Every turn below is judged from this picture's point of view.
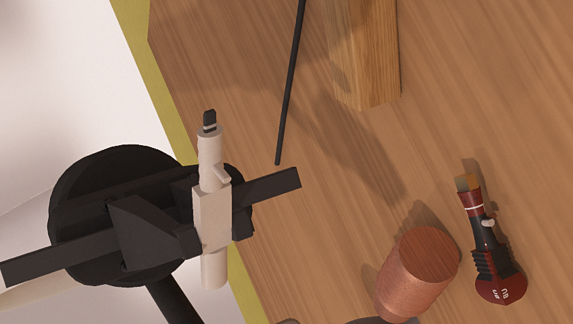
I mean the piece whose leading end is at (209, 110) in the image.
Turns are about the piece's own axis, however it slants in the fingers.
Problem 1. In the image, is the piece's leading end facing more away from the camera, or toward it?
Toward
